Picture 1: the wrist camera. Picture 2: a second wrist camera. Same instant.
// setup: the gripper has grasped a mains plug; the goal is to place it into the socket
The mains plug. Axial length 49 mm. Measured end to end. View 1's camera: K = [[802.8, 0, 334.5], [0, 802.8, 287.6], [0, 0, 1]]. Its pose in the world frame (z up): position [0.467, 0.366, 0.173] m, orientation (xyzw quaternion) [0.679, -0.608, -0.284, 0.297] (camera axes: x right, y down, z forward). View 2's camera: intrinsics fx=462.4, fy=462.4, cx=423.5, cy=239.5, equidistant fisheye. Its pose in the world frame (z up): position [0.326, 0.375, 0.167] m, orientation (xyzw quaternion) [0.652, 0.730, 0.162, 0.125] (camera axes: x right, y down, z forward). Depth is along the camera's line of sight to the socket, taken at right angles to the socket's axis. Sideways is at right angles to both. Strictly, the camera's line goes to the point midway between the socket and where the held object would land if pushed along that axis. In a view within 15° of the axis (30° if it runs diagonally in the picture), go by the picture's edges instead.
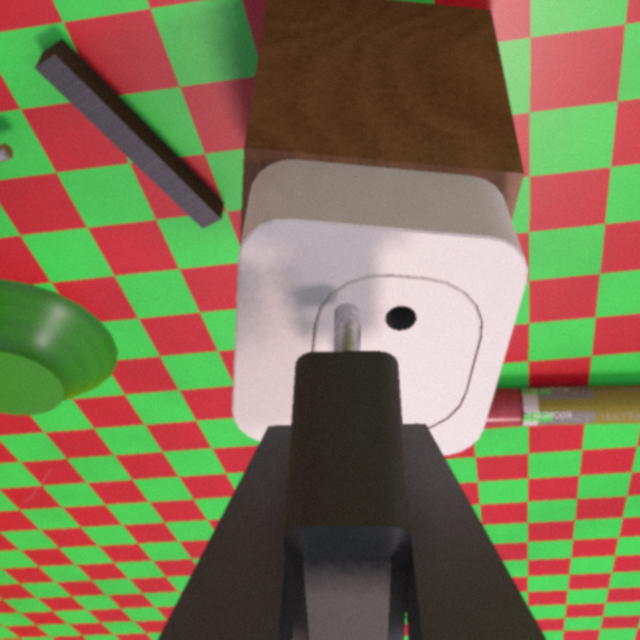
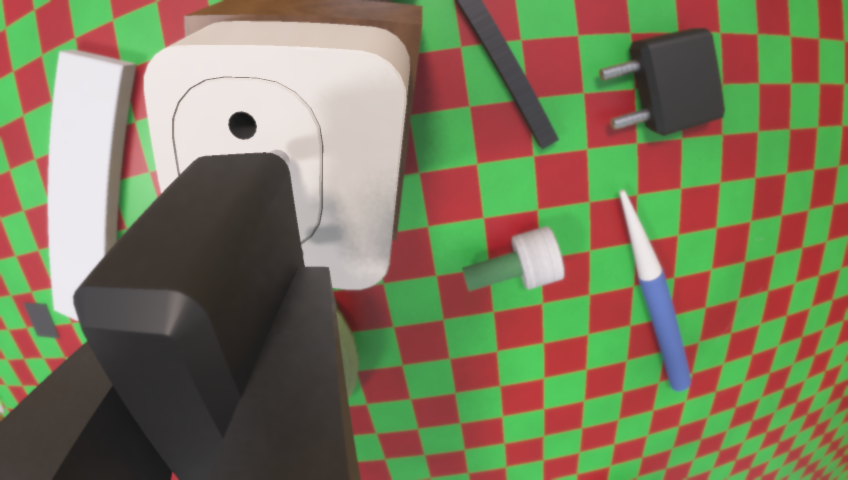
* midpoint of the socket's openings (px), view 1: (393, 359)
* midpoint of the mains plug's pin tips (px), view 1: (347, 352)
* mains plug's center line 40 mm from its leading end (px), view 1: (348, 560)
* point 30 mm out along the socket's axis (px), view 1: (404, 489)
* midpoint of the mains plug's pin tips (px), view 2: (286, 208)
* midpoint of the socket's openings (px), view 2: (245, 172)
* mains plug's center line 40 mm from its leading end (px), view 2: (209, 375)
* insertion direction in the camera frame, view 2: [0.00, -0.60, 0.80]
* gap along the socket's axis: 4.3 mm
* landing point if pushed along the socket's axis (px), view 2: (291, 196)
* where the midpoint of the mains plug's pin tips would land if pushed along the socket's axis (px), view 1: (347, 336)

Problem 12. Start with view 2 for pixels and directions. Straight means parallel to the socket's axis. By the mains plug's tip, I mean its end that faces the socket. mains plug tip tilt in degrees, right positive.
2

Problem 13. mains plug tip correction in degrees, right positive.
-2

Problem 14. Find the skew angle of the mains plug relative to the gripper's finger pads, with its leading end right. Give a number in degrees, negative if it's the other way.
-1

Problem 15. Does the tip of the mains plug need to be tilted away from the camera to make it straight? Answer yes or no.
no

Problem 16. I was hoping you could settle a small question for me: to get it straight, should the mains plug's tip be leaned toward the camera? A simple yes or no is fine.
Yes

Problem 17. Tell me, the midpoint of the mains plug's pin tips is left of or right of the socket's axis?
right

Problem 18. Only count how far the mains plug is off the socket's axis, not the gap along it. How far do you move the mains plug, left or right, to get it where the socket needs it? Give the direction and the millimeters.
9.9 mm left

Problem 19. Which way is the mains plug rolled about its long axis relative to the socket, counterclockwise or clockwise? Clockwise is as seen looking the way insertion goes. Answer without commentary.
counterclockwise

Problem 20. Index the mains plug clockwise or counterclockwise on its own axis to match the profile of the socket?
clockwise

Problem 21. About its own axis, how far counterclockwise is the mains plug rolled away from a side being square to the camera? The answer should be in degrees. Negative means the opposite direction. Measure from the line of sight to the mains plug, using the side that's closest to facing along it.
32
